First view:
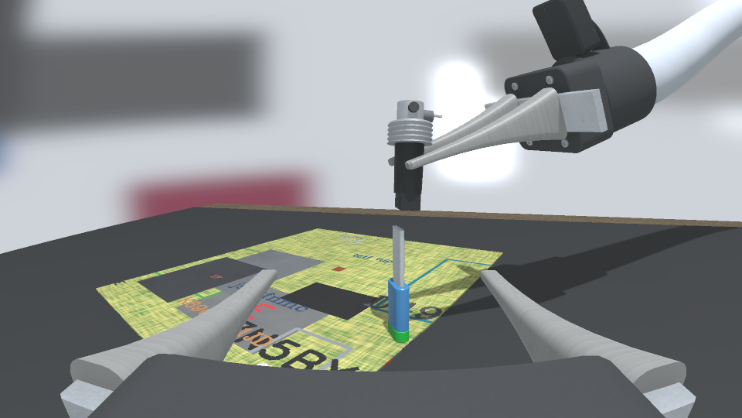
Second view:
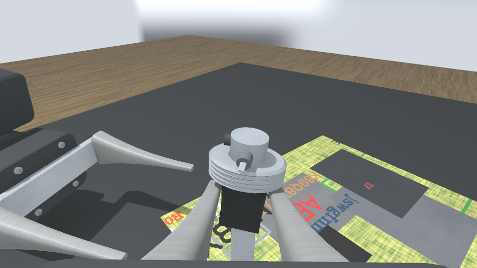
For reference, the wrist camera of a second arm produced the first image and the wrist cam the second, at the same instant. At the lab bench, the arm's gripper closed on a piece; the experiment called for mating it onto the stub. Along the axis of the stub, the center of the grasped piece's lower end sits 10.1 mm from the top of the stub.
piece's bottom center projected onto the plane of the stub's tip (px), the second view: (239, 235)
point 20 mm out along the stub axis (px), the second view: (244, 202)
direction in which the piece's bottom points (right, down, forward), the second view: [-0.07, 0.84, 0.53]
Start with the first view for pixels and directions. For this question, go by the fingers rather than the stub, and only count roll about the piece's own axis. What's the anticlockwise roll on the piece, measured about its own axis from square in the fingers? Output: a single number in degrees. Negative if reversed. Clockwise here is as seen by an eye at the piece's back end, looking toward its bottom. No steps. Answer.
-11.1
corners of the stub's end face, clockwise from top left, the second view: (231, 227), (255, 228), (255, 231), (231, 231)
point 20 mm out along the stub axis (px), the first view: (397, 189)
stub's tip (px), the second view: (243, 229)
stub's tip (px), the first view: (398, 228)
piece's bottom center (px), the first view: (406, 208)
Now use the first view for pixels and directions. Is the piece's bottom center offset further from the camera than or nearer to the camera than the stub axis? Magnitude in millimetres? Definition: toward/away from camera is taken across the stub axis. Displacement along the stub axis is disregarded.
nearer, 0.3 mm
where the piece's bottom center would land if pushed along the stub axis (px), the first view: (407, 228)
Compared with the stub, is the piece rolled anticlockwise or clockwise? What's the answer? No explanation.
clockwise
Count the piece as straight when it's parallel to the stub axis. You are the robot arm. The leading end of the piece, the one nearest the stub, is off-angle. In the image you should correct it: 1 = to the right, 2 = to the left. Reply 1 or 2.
1
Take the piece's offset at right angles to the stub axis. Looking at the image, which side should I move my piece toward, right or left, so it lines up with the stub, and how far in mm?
Left, 4.5 mm
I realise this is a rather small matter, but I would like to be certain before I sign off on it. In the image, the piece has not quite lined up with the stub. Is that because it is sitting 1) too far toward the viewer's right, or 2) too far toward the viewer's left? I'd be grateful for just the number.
1
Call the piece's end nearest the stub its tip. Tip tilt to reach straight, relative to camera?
4.6° away from the camera.
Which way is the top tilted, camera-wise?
Away from the camera.
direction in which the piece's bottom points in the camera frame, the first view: [-0.04, 1.00, 0.08]
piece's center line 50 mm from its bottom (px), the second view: (249, 144)
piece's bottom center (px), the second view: (240, 222)
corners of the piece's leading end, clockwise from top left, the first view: (394, 207), (412, 207), (420, 211), (400, 210)
